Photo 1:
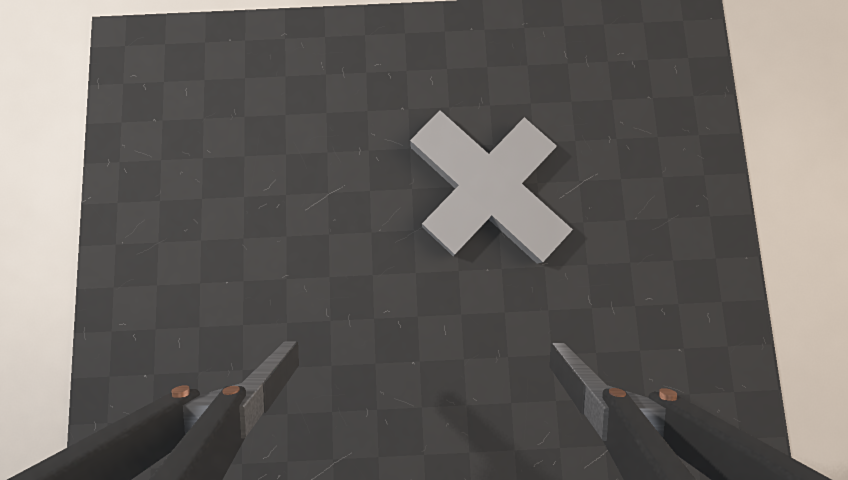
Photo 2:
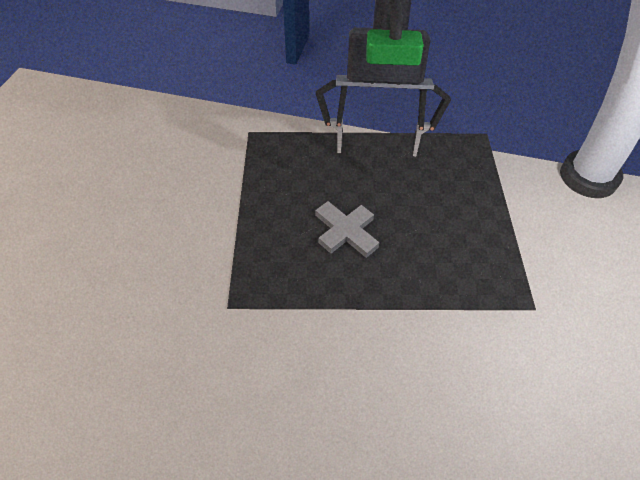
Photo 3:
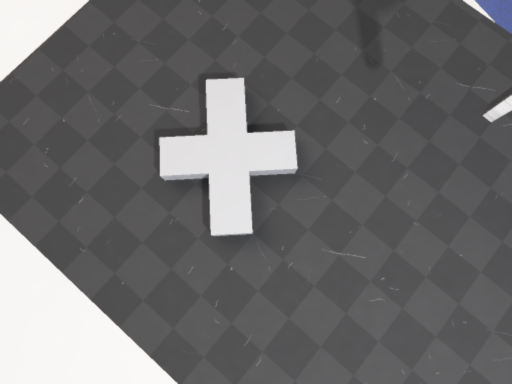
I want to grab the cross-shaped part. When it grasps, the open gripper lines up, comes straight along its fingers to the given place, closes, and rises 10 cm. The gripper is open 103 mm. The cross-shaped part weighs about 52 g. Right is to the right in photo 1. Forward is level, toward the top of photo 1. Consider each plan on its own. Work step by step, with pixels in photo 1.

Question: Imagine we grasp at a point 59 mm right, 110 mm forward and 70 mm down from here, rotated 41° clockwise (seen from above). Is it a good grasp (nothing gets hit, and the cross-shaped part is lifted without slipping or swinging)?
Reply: Open fingertips: [457, 100] and [587, 208]
Their height above the table: 7 mm
Way in: clear.
The fingers overlap it by 7 mm from their tips.
Width at the pads: 25 mm
Once gripped, the pads press on it head-on.
Weight: about 52 g
Center of mass: [488, 187]
The pads can hold that.
Answer: Yes

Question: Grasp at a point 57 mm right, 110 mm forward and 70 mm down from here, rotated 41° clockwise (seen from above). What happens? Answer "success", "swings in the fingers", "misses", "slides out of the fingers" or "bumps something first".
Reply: Open fingertips: [453, 99] and [582, 207]
Their height above the table: 7 mm
Way in: clear.
The fingers overlap it by 8 mm from their tips.
Width at the pads: 25 mm
Once gripped, the pads press on it head-on.
Weight: about 52 g
Center of mass: [488, 187]
The pads can hold that.
Answer: success
